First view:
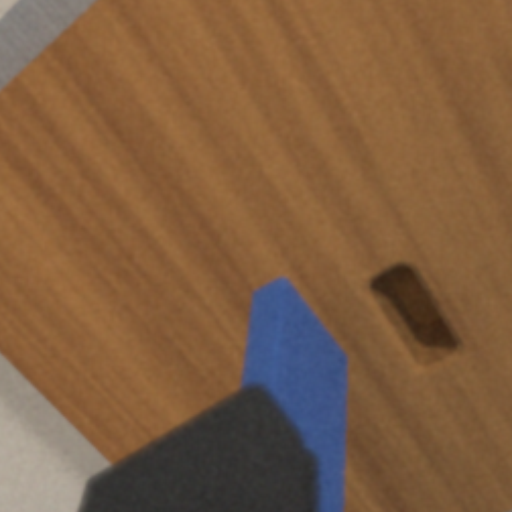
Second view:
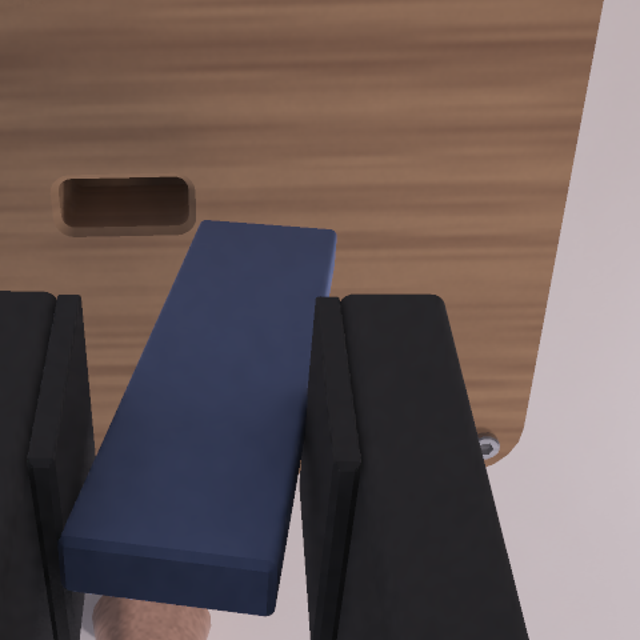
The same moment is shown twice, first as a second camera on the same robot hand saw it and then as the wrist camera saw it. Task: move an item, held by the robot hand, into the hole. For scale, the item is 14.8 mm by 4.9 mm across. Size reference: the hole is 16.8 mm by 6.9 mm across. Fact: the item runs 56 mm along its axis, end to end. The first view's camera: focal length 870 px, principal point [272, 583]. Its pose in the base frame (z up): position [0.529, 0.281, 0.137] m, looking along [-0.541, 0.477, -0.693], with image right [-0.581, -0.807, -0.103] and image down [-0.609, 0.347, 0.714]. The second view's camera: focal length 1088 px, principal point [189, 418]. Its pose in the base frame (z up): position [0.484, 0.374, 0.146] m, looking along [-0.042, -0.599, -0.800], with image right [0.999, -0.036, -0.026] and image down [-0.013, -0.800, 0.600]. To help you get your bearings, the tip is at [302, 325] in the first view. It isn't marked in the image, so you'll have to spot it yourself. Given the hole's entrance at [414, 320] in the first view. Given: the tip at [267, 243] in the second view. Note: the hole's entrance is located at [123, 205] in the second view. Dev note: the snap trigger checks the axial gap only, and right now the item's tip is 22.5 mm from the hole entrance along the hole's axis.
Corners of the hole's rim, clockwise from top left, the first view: [364, 287], [406, 263], [461, 352], [421, 373]
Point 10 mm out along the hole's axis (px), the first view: [415, 356]
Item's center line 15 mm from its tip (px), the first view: [295, 412]
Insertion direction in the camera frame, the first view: [0.10, -0.71, 0.69]
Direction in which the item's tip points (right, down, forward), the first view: [0.07, -0.82, 0.57]
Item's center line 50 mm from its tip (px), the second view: [180, 529]
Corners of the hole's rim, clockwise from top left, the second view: [56, 182], [187, 179], [189, 228], [61, 231]
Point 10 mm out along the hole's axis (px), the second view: [117, 242]
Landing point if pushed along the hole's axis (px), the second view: [261, 159]
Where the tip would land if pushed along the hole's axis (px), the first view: [314, 244]
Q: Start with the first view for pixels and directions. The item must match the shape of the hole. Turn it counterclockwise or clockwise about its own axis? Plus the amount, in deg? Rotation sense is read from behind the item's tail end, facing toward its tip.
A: Counterclockwise, 2°
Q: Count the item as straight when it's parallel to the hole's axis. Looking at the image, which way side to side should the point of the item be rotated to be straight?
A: Right
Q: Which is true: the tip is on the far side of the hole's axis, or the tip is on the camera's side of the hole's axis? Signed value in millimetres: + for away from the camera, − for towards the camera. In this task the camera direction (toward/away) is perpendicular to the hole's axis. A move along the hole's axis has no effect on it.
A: -11
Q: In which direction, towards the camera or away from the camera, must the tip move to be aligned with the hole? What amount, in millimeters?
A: Away, 11 mm
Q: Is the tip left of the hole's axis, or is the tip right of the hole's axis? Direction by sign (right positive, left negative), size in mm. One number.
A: -15
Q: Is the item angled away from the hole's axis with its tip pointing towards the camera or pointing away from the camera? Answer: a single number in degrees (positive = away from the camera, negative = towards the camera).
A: -10
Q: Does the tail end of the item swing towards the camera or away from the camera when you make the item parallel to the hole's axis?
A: Towards
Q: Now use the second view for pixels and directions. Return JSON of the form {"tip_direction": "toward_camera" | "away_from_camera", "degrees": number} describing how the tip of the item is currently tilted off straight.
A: {"tip_direction": "away_from_camera", "degrees": 3}
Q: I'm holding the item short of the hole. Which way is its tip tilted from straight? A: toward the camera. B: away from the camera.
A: B
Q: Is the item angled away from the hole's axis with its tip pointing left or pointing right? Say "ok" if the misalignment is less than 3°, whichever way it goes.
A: Right
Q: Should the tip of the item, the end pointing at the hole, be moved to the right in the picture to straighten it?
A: No
